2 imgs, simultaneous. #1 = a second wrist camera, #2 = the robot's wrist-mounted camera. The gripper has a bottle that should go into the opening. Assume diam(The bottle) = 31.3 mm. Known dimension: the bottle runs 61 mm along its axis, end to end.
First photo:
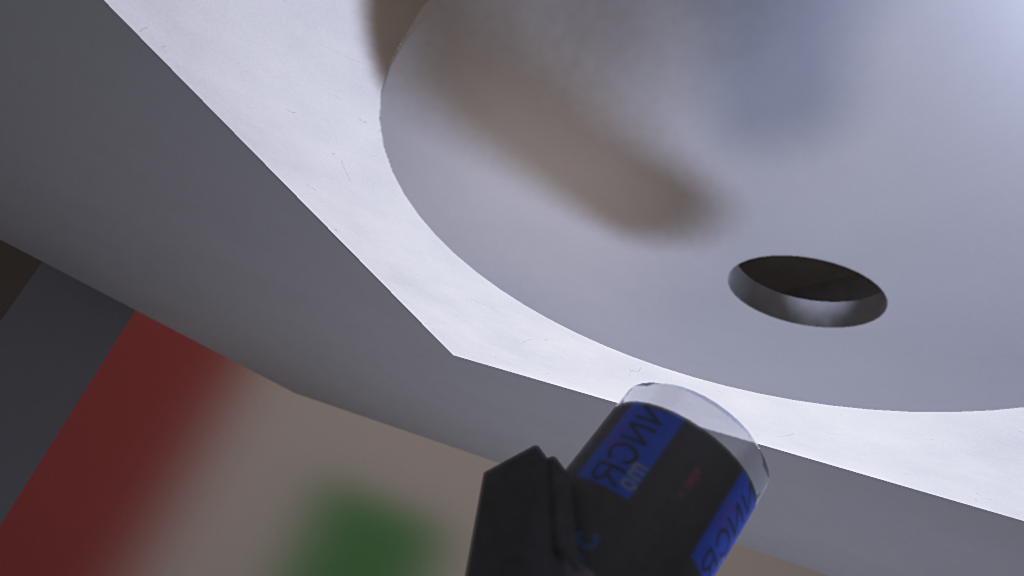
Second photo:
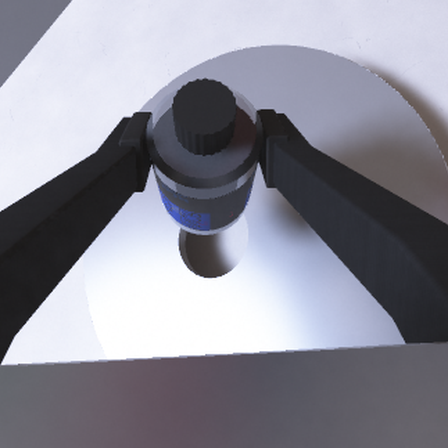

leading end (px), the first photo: (696, 433)
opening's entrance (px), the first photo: (803, 293)
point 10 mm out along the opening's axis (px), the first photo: (793, 334)
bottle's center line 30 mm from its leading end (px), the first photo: (613, 554)
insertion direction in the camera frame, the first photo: [0.36, -0.87, 0.33]
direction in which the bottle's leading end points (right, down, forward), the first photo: [0.63, -0.61, 0.47]
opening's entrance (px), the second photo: (212, 236)
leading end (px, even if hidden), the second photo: (205, 190)
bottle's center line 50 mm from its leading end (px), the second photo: (204, 126)
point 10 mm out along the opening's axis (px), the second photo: (203, 231)
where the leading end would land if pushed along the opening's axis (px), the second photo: (242, 216)
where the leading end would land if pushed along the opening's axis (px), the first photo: (742, 265)
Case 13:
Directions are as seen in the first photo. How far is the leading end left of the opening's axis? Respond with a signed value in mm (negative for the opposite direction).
13.5
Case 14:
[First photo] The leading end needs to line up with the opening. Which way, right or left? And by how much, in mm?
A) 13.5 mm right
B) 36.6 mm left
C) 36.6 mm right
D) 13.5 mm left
A
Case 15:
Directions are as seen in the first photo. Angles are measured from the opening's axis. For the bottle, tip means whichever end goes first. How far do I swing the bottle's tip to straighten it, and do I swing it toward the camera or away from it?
18°, toward the camera
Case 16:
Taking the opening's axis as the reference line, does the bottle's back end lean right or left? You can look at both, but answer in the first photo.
left
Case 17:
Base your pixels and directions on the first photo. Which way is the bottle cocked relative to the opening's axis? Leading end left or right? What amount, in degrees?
right, 15°
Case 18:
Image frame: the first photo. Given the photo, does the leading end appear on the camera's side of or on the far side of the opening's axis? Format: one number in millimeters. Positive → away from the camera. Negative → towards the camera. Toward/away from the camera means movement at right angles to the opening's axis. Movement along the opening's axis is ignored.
-7.2
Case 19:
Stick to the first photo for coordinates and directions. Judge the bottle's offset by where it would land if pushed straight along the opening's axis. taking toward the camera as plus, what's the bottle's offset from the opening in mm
+7.2 mm
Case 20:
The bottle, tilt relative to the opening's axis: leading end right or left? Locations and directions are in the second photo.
left
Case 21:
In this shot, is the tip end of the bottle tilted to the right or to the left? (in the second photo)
It's tilted to the left.
